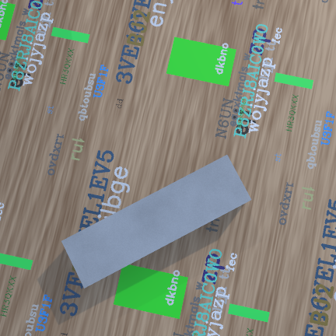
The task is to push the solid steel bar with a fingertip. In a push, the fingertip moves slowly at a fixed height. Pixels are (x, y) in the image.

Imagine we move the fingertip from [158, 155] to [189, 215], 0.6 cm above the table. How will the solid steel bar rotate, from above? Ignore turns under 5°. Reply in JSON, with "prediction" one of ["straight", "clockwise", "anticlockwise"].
{"prediction": "clockwise"}
